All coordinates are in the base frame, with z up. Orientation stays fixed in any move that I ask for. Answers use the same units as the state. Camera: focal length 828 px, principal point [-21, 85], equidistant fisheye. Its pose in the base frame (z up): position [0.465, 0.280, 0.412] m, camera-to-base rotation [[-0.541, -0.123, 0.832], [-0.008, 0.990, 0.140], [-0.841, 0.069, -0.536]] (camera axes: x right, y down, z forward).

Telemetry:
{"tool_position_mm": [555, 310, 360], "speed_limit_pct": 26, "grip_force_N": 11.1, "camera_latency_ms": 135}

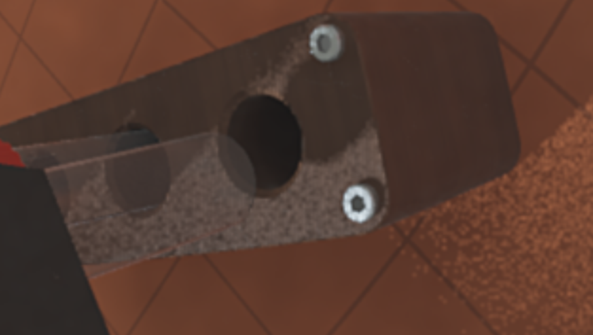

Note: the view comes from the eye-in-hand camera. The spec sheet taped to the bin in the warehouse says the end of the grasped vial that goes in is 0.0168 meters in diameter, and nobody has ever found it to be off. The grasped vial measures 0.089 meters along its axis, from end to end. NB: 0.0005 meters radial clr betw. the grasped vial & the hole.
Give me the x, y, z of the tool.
[555, 310, 360]

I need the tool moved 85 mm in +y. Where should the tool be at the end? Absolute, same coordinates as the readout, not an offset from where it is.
[555, 395, 360]
